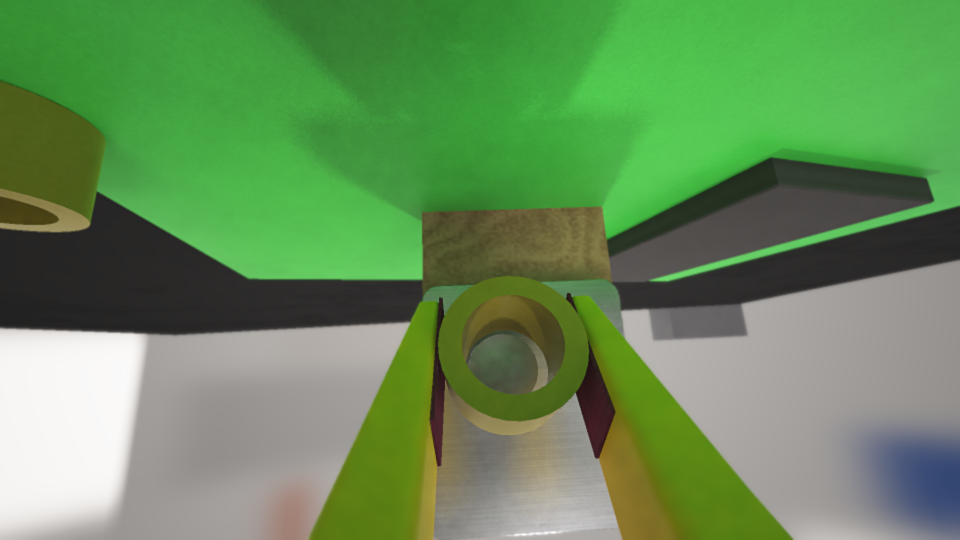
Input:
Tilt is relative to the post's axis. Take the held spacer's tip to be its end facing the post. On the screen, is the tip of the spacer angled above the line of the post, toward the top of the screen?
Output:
No
